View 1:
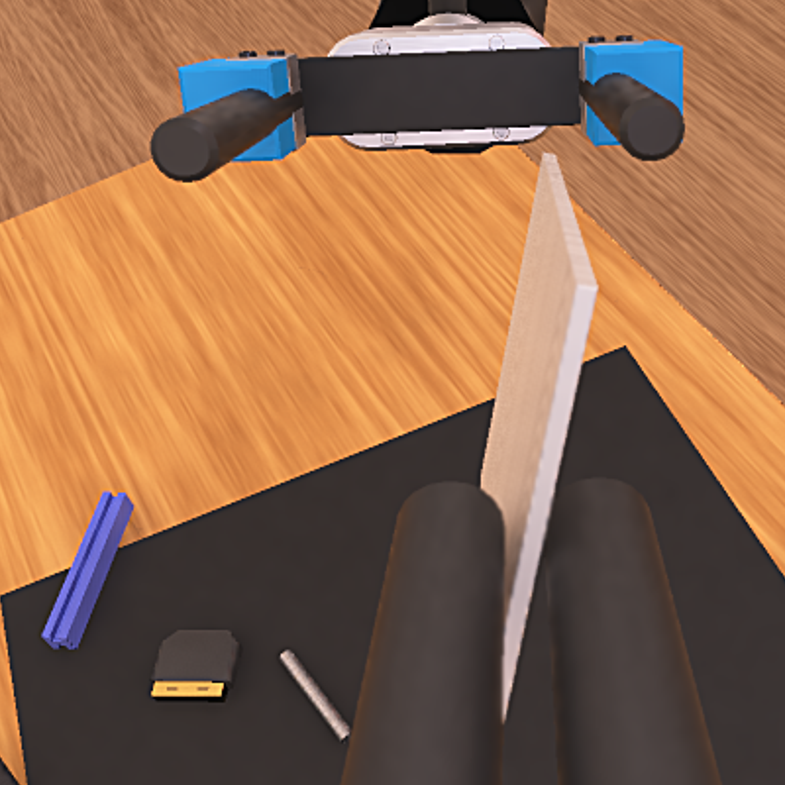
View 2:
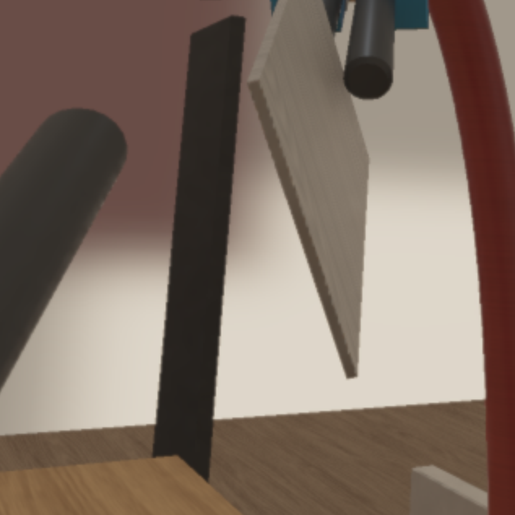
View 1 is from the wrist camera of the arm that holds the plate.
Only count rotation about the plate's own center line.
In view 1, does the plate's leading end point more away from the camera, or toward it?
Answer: away

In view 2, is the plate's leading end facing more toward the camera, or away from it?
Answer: toward

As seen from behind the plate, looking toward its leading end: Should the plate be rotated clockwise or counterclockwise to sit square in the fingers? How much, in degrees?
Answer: counterclockwise, 12°

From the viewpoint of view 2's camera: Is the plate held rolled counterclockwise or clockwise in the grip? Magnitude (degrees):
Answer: counterclockwise, 12°
